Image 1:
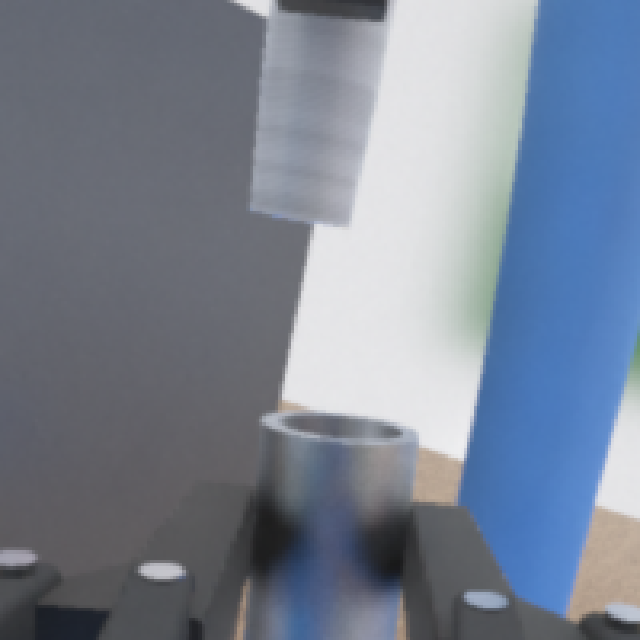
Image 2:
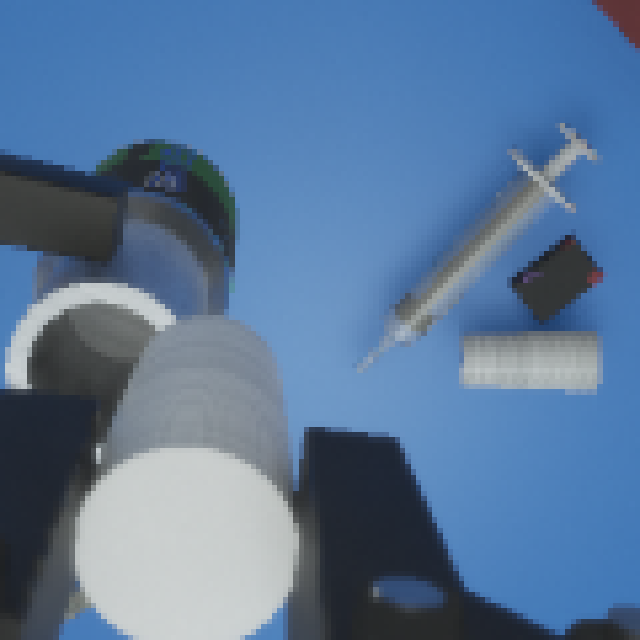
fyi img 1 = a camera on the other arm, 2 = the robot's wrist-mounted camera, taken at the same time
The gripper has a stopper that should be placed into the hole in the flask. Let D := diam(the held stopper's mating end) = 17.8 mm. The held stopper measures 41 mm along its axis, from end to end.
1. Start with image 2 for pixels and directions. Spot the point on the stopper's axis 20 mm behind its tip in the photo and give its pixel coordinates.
(199, 454)
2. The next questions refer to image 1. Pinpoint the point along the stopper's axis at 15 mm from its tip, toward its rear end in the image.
(315, 119)
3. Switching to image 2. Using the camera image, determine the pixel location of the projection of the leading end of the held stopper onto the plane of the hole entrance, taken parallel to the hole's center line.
(216, 319)
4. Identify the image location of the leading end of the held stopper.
(208, 384)
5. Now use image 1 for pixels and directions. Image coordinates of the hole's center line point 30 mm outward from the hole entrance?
(362, 221)
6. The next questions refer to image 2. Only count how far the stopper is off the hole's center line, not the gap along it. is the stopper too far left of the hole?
no
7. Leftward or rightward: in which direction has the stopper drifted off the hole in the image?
Rightward
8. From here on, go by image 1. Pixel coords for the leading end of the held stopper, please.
(299, 219)
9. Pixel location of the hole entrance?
(341, 426)
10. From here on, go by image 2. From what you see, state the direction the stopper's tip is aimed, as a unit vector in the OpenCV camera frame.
[-0.02, -0.36, 0.93]
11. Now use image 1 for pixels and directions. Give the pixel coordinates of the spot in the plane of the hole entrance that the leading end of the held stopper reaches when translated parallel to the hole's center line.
(283, 405)
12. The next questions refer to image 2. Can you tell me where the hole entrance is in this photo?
(101, 374)
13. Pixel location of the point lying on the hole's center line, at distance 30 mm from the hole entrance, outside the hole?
(73, 449)
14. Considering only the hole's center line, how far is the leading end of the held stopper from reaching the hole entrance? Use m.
0.0295 m
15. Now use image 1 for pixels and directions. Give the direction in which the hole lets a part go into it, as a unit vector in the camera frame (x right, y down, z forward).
[-0.11, 0.97, 0.23]
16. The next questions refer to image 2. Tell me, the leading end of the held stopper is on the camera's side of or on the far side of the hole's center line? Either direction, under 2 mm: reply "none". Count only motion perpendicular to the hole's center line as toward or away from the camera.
Camera's side
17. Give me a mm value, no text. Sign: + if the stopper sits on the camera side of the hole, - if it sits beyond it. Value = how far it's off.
10.8
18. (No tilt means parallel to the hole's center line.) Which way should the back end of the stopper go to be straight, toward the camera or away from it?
Toward the camera, by 4°.
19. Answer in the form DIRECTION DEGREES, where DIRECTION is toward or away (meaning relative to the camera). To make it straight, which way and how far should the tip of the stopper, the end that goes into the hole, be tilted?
away 4
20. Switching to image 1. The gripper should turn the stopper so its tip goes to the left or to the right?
So the tip goes to the right.
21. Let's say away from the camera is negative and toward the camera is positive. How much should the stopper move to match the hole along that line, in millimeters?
+13.5 mm
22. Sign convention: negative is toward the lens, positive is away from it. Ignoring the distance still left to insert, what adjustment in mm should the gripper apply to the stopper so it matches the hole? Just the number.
-13.5
